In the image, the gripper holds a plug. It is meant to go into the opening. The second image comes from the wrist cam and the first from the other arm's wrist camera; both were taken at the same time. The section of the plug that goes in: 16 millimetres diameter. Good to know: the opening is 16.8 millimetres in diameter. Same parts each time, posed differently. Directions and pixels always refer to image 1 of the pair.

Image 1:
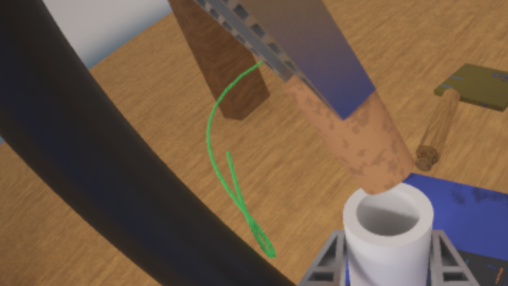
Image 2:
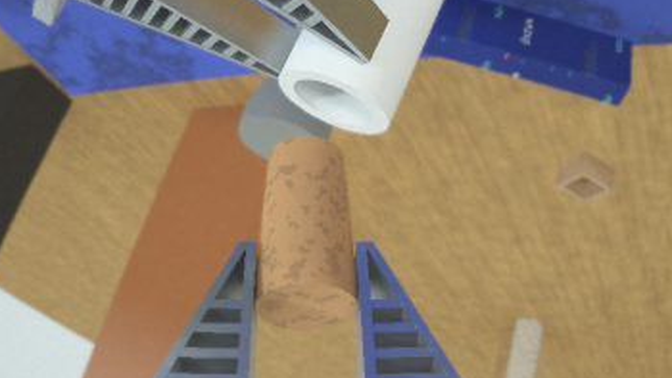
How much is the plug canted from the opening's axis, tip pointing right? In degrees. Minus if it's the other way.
+30

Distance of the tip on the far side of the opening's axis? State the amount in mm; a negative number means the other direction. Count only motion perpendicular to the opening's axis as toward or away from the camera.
+0.1

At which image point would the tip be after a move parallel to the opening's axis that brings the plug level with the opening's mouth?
[388, 211]

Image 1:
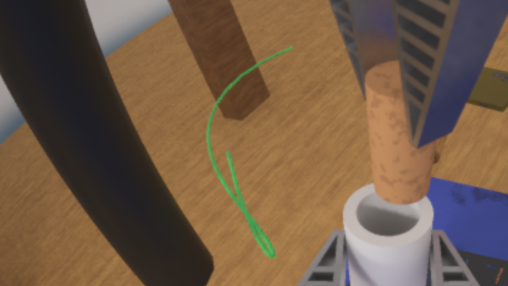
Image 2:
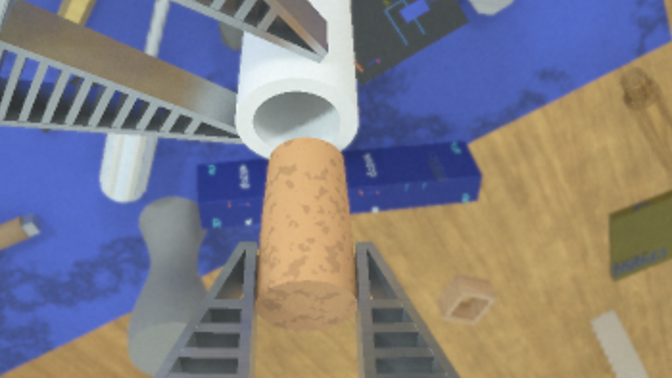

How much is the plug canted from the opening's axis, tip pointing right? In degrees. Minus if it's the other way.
0

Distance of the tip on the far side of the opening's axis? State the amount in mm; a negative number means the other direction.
+4.2

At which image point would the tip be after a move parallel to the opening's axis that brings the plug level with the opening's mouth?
[401, 200]

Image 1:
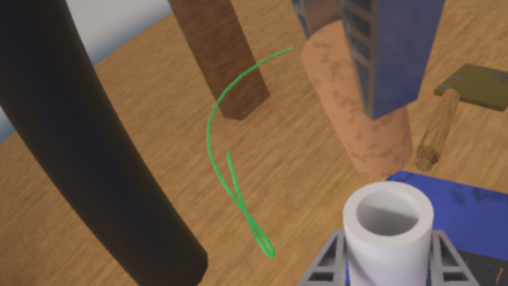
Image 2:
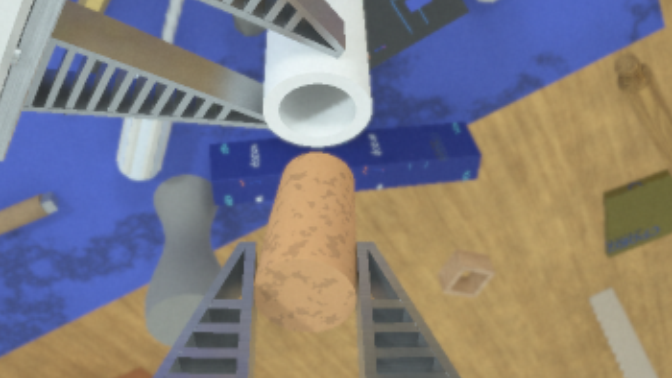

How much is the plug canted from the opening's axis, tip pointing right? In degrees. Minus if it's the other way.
+11

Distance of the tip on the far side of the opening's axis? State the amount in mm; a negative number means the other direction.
-0.9

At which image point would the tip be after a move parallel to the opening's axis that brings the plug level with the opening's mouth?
[382, 214]
